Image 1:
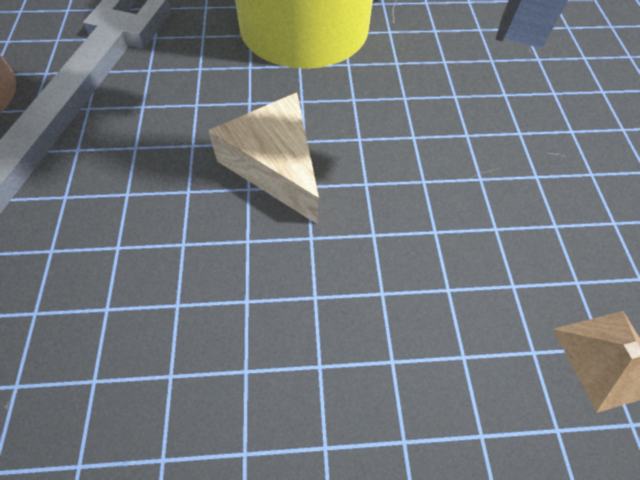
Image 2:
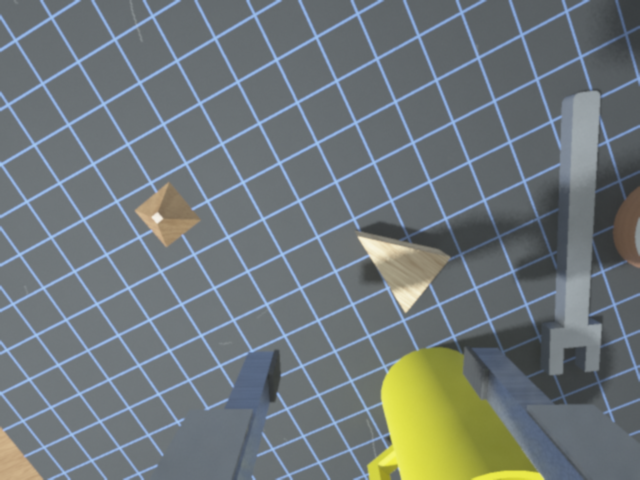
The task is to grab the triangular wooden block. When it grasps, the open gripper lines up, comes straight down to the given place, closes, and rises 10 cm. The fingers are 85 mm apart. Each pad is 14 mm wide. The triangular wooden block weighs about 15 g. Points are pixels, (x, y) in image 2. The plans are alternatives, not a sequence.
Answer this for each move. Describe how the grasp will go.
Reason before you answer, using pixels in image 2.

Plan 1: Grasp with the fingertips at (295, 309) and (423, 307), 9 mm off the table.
Way in: clear.
The fingers overlap it by 11 mm from their tips.
They only catch its edge, so the first finger pushes it aside.
Answer: A finger catches its edge, and pushes it aside.

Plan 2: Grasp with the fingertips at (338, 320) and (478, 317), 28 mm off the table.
Way in: clear.
Between the pads: nothing. They close 7 mm short of it.
Answer: The fingers miss it, and close on air.

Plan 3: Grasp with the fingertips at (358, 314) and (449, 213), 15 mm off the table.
Way in: clear.
The fingers overlap it by 6 mm from their tips.
Width at the pads: 33 mm
Once gripped, the pads press on it about 20° from head-on.
Weight: about 15 g
Center of mass: (400, 264), 1 mm horizontally from the middle of where it's gripped
The pads can hold that.
Answer: It's held firmly, and lifts cleanly.

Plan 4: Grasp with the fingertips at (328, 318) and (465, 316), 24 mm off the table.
Way in: clear.
Between the pads: nothing. They close 4 mm short of it.
Answer: The fingers miss it, and close on air.

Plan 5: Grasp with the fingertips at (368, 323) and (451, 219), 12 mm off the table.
Way in: clear.
The fingers overlap it by 9 mm from their tips.
Width at the pads: 40 mm
Once gripped, the pads press on it about 20° from head-on.
Weight: about 15 g
Center of mass: (400, 264), 7 mm horizontally from the middle of where it's gripped
The pads can hold that.
Answer: It's held firmly, and lifts cleanly.
